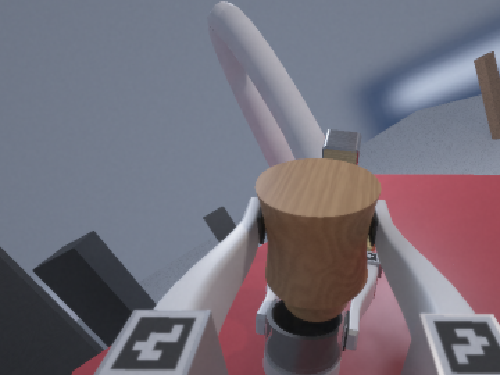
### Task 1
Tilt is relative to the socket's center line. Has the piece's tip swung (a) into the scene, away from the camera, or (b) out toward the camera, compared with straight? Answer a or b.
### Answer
a
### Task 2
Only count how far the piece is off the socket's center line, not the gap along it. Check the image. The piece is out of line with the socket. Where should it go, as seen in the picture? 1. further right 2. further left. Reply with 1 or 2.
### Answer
2
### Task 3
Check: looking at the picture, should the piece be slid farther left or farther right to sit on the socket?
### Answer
Farther left
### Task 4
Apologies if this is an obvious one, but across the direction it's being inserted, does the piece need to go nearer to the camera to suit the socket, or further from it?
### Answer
nearer
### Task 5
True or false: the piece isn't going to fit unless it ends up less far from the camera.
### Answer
True
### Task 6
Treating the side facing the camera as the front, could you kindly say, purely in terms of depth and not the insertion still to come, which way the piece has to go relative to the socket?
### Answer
Toward the front
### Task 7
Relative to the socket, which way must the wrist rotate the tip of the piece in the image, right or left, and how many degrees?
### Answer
Left, 4 degrees
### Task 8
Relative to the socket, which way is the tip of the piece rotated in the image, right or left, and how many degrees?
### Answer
Right, 4 degrees
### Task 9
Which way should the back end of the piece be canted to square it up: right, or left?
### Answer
It should be canted right.
